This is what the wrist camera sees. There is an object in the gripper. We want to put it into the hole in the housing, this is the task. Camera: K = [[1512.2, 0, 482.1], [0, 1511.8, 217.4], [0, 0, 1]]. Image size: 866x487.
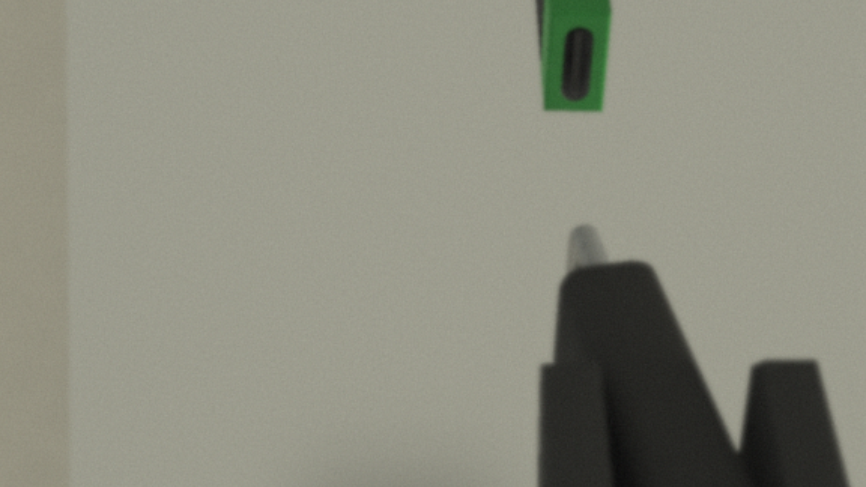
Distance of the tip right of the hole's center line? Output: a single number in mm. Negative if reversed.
-2
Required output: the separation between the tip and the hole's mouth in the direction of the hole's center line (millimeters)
25 mm
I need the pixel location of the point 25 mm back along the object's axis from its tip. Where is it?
(667, 477)
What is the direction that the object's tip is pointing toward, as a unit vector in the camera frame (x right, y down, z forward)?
[-0.21, -0.62, 0.76]
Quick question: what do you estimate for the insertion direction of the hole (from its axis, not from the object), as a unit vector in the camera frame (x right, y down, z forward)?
[-0.01, -0.64, 0.77]
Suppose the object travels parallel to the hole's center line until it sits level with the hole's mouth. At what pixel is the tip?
(564, 93)
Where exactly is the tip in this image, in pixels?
(580, 259)
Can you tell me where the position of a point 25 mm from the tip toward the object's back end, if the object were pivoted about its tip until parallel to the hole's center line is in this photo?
(600, 484)
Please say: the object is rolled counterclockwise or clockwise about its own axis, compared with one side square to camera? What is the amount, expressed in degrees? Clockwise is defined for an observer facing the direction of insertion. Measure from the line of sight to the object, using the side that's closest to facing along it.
Clockwise, 20°
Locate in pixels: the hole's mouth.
(577, 64)
